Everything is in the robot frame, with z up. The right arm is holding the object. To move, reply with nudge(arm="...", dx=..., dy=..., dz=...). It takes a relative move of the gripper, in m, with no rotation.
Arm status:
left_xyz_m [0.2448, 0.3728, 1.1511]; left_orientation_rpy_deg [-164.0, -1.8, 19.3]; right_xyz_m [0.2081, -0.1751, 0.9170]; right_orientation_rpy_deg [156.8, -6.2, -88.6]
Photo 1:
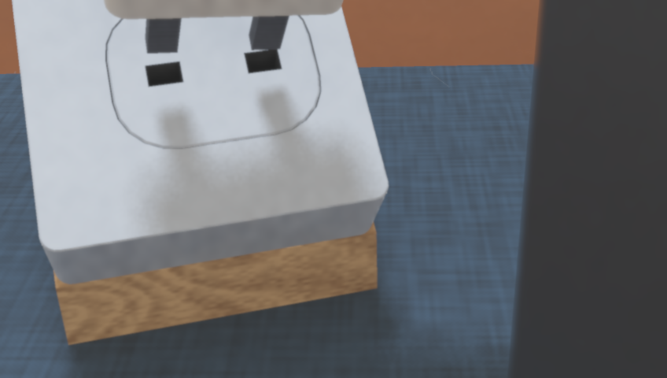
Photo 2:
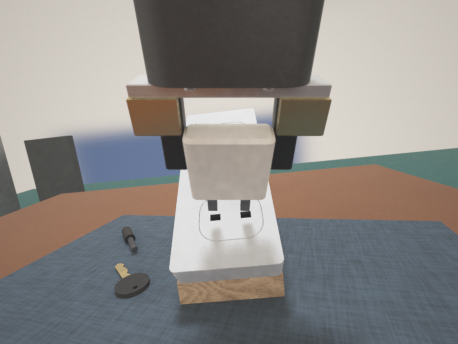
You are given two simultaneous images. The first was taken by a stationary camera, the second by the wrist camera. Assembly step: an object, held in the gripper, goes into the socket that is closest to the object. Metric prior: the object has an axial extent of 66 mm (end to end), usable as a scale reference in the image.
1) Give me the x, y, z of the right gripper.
[0.2081, -0.1751, 0.9170]

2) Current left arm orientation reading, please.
[-164.0, -1.8, 19.3]
